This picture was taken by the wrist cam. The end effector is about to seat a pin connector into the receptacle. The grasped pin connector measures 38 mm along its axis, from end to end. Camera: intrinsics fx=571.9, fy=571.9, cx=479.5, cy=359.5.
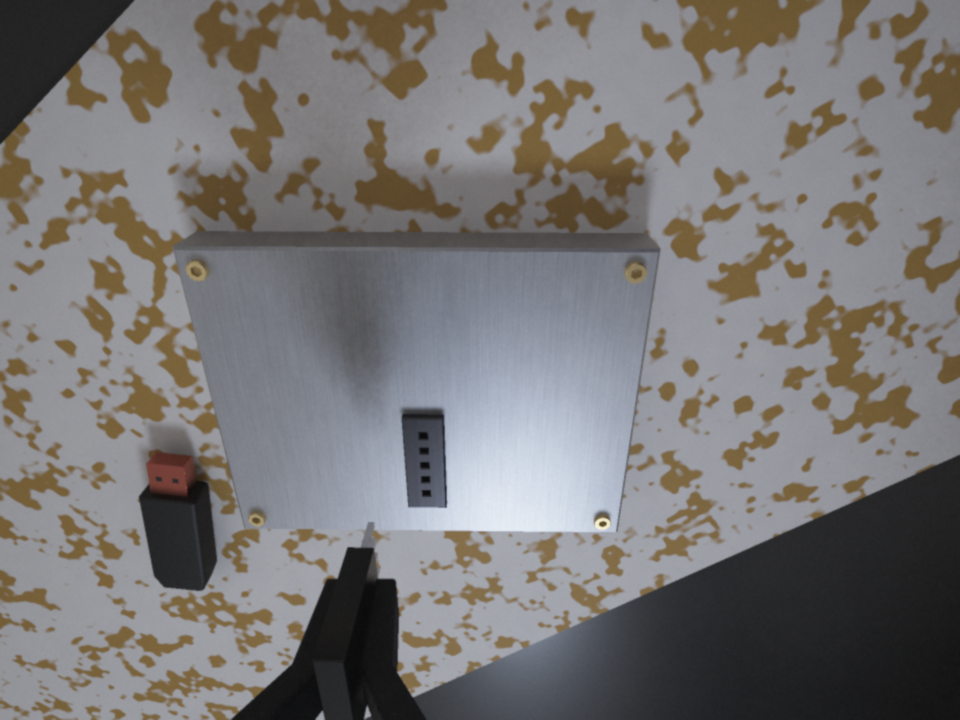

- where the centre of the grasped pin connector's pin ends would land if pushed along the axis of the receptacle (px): (390, 487)
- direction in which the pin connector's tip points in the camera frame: [0.04, -0.47, 0.88]
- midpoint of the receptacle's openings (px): (424, 465)

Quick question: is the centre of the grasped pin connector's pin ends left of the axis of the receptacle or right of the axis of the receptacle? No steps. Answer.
left

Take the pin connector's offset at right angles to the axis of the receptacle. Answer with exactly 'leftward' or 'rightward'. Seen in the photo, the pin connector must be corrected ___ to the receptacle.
rightward

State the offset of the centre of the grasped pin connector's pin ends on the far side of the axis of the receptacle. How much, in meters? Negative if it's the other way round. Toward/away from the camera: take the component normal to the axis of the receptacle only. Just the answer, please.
+0.0100
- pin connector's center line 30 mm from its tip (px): (346, 667)
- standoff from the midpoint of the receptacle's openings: 0.0254 m
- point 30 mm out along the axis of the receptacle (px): (412, 545)
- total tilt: 1 degree
